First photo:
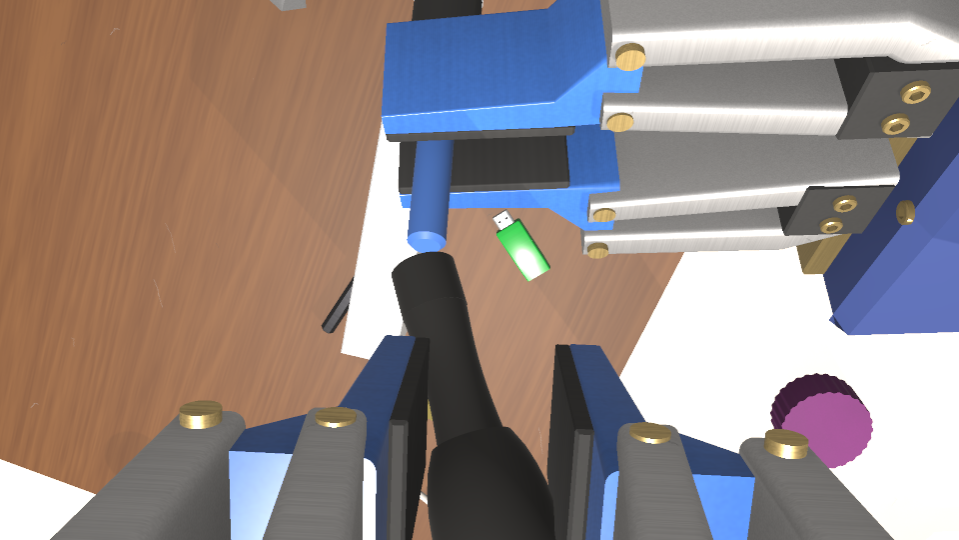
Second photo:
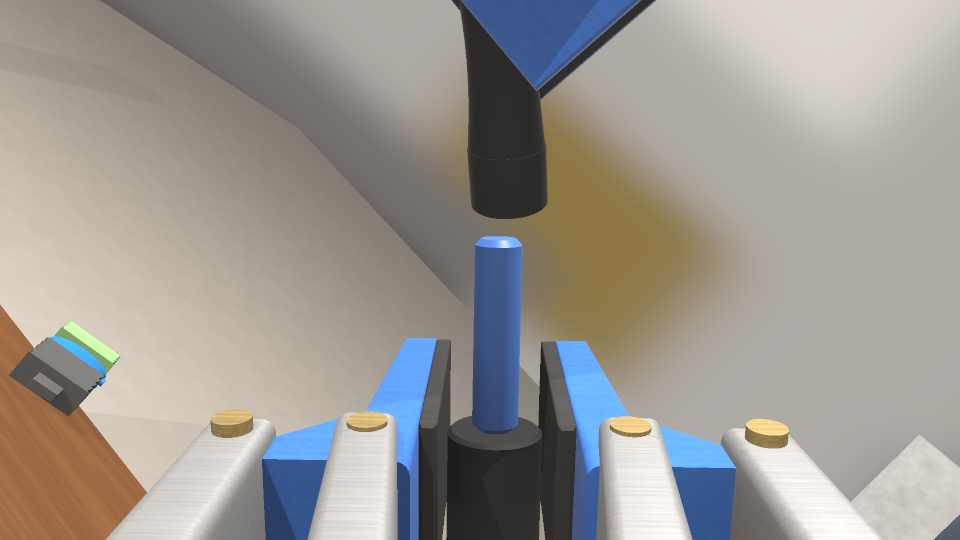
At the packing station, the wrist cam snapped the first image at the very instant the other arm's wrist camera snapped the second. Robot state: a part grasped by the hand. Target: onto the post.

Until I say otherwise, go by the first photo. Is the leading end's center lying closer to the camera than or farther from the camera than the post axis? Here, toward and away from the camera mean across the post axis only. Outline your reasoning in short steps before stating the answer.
The first photo: leading end at (422, 267), post at (426, 246)
The second photo: leading end at (509, 204), post at (498, 238)
Let g be the gap along the axis, d the offset away from the first photo's camera, and s the offset to the right in the first photo
s ≈ -0.3 mm
In the first photo it looks 3.6 mm out along the axis: 0.86 g + 0.5 d = 3.6
In the second photo it looks 1.5 mm across the axis (right is positive): -0.99 d - 0.14 s = 1.5
Solving: g = 5.0 mm, d = -1.5 mm
=> closer

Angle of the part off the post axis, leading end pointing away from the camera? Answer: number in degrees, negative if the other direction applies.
-2

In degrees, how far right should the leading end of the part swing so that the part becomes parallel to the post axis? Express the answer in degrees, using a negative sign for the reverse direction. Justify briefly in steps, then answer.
Leading end at (422, 267)
30 mm back along its center line: (468, 431)
If it were straight, that would be at (406, 435)
The difference has a component of 61.6 px right
At about 6.36 px/mm, that's 61.6 / 6.36 = 9.7 mm
Its tail end leans asin(9.7 / 30) = 19° that way, so its leading end points left
=> 19
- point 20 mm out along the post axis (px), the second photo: (501, 100)
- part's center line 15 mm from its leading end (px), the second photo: (504, 104)
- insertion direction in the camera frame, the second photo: [-0.02, 0.99, 0.16]
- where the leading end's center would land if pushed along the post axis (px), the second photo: (508, 238)
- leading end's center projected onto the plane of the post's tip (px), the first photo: (424, 242)

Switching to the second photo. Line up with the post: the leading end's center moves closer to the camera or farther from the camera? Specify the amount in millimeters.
closer, 0.1 mm
